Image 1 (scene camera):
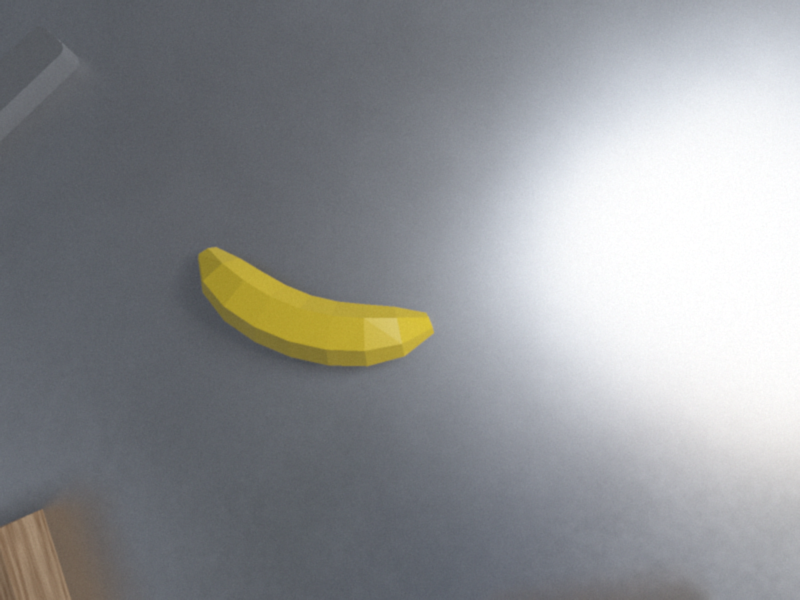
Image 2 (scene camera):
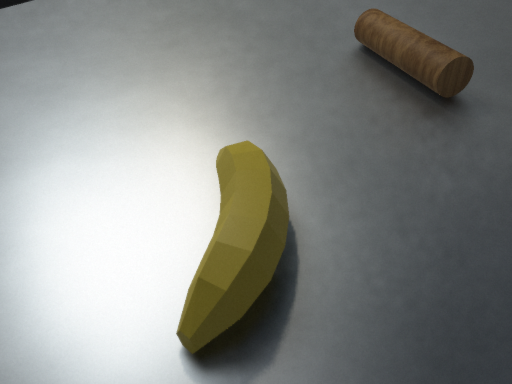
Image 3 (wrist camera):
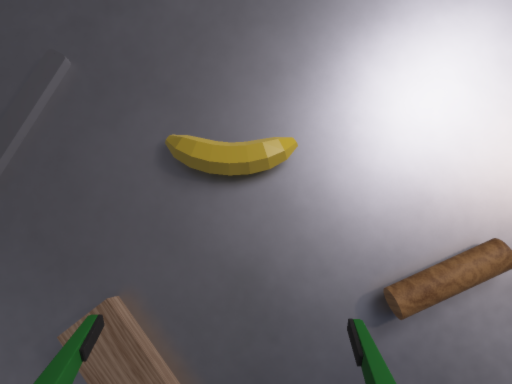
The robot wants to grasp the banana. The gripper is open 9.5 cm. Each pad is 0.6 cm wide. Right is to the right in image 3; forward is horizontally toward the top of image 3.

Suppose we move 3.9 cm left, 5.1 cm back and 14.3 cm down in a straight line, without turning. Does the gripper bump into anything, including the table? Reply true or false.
true
